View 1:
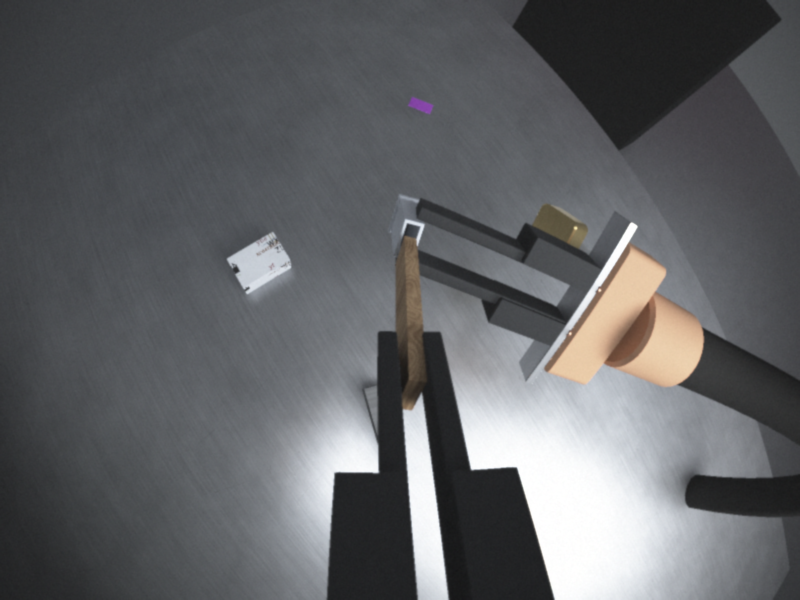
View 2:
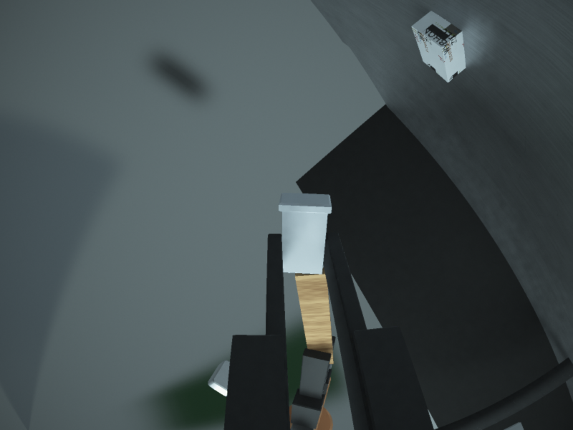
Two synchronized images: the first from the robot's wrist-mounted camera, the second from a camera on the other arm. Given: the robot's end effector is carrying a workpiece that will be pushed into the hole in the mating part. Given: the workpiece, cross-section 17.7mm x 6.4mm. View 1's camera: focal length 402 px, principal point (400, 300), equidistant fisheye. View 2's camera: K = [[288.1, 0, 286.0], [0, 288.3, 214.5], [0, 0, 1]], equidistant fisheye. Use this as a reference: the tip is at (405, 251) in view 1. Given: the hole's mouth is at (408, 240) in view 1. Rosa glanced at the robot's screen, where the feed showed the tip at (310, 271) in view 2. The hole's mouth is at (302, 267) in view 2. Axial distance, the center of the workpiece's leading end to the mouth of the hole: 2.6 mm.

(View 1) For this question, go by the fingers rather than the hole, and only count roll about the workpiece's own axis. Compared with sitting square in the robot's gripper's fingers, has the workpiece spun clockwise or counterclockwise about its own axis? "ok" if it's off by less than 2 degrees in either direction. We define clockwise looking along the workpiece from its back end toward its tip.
Clockwise

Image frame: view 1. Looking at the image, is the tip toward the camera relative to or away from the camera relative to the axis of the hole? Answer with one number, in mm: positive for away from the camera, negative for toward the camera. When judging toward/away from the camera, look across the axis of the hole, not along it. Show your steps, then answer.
View 1: tip at (405, 251), hole at (408, 240)
View 2: tip at (310, 271), hole at (302, 267)
Let g be the gap along the axis, d the offset away from view 1's camera, and s the offset to the right in view 1
s ≈ -2.3 mm
In view 1 it looks 5.0 mm out along the axis: 0.39 g + 0.92 d + 0.01 s = 5.0
In view 2 it looks 1.9 mm out along the axis: 0.79 g + 0.26 d + 0.56 s = 1.9
Solving: g = 2.6 mm, d = 4.4 mm
Answer: 4.4

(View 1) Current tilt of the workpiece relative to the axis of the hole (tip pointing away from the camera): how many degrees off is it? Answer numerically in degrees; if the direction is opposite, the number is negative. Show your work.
Tip at (405, 251)
50 mm back along its center line: (408, 315)
If it were straight, that would be at (413, 300)
The difference has a component of 14.8 px away from the camera
At about 2.04 px/mm, that's 14.8 / 2.04 = 7.3 mm
Its back end leans asin(7.3 / 50) = 8° that way, so its tip points toward the camera
Answer: -8

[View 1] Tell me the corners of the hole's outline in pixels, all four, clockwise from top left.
(406, 222), (420, 226), (410, 258), (396, 255)

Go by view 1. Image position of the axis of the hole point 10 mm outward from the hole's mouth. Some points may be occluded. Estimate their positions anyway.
(410, 248)

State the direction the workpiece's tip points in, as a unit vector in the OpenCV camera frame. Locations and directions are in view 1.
[-0.01, -0.64, 0.77]

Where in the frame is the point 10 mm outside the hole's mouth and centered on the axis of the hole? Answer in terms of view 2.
(301, 281)

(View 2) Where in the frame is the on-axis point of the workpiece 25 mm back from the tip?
(314, 302)

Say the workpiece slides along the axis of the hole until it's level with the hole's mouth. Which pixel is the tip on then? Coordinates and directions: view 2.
(310, 267)

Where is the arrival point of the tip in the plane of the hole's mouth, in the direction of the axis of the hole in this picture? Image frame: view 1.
(405, 249)

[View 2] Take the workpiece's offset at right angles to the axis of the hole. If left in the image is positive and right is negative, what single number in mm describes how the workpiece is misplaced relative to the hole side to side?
-4.9 mm

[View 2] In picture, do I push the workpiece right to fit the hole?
No
